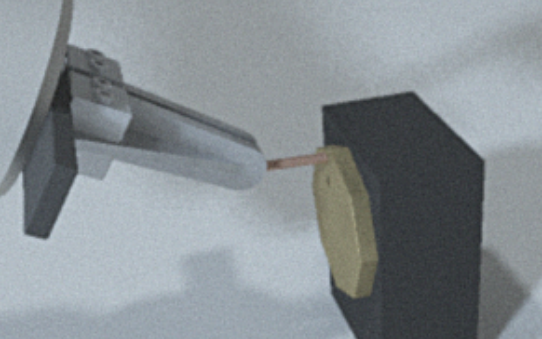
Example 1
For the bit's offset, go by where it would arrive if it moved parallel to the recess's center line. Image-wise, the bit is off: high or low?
High
